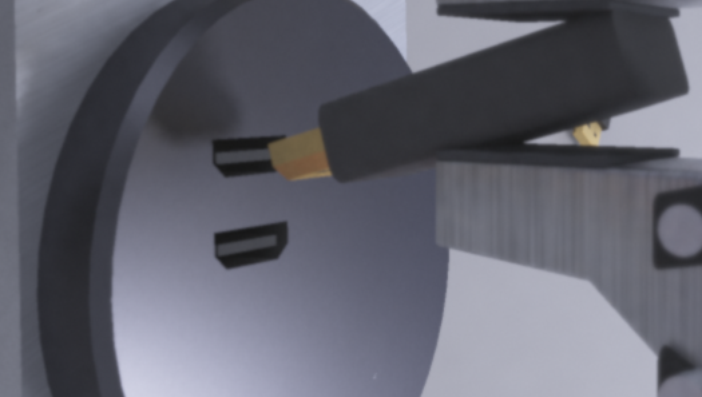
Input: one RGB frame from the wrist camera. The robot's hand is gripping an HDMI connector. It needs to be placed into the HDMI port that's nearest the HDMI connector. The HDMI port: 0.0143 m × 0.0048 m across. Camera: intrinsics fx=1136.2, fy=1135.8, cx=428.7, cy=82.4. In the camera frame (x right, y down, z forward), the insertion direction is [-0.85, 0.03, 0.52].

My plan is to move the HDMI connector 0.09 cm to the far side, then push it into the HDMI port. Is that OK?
Not yet. Swing the HDMI connector's rear end 14.3° toward the bottom of the picture, pivoting on its leading end. Then make that move, and guide it straight in.
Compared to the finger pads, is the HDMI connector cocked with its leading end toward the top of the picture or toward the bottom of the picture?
Down
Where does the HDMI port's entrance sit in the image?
[250, 156]
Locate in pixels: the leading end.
[307, 159]
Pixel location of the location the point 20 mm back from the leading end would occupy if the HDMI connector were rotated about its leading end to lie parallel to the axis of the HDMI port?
[449, 161]
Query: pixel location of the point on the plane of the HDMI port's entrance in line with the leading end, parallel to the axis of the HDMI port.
[246, 159]
